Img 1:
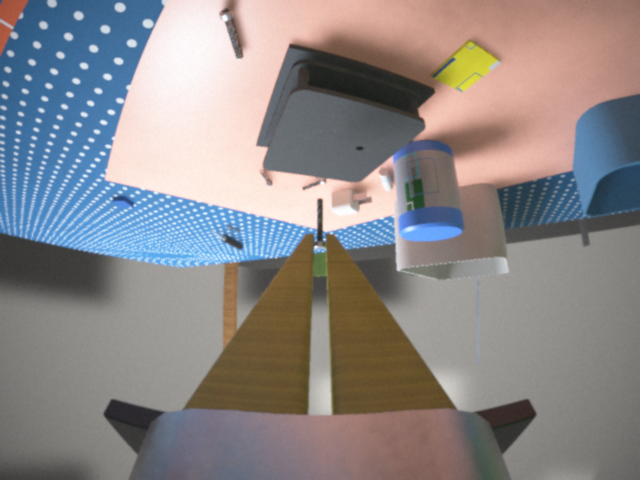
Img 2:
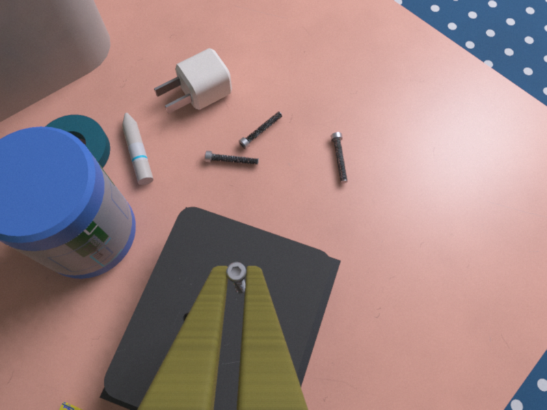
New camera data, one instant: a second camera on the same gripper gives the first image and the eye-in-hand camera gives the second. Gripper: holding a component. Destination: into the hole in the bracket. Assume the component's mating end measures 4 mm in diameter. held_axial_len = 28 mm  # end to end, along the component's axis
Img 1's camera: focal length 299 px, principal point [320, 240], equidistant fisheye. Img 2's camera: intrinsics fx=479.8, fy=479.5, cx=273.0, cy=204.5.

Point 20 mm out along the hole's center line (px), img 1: [361, 178]
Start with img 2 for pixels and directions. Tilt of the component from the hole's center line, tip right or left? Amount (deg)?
0°
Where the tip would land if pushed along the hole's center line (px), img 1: [320, 153]
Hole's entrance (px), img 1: [359, 148]
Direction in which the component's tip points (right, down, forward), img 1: [0.00, -0.98, 0.22]
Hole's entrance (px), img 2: [188, 318]
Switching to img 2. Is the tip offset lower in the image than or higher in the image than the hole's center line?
Higher
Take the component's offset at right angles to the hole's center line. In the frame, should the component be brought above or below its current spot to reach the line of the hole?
Below
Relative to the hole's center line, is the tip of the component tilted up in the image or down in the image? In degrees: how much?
0°
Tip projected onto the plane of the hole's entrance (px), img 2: [244, 302]
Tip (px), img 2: [240, 288]
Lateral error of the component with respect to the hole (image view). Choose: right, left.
Right
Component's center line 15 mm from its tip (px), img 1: [320, 224]
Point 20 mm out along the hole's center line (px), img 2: [180, 311]
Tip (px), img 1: [320, 199]
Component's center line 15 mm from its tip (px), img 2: [238, 280]
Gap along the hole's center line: 30 mm
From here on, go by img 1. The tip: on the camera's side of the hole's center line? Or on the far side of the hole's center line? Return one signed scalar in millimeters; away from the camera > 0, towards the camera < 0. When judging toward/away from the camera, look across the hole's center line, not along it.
5
